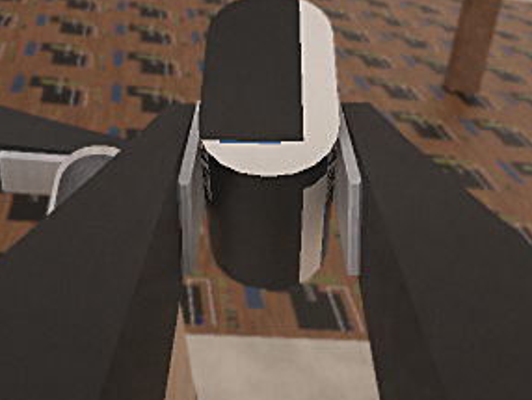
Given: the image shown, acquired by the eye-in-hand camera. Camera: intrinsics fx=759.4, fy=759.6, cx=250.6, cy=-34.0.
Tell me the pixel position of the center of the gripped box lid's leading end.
[269, 191]
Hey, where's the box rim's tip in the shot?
[87, 220]
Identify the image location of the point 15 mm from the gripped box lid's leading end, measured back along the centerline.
[269, 131]
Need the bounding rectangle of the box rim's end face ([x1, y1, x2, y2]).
[35, 145, 133, 307]
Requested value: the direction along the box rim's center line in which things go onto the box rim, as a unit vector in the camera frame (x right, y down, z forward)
[0.01, 0.73, 0.68]
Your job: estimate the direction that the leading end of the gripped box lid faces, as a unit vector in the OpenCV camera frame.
[0.02, 0.77, 0.63]
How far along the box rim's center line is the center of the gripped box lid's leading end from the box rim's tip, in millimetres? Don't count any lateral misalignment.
3.5 mm
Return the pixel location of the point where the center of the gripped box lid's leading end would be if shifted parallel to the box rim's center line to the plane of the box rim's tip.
[269, 202]
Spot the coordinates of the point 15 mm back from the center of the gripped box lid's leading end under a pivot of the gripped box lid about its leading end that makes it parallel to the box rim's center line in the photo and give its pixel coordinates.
[270, 137]
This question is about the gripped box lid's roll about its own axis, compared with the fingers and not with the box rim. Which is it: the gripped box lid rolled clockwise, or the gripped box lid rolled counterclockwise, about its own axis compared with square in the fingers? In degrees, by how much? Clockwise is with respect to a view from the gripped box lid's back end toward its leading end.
1° clockwise
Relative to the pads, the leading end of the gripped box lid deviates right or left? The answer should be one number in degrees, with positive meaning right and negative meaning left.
0
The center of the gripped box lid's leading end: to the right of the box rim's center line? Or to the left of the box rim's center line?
right
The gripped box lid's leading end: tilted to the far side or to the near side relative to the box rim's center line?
near side
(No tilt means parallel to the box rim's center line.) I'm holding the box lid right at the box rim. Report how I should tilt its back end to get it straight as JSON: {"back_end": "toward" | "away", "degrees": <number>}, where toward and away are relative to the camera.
{"back_end": "toward", "degrees": 4}
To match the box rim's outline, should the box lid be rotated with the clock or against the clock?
against
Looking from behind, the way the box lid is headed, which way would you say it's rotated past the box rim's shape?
Clockwise.
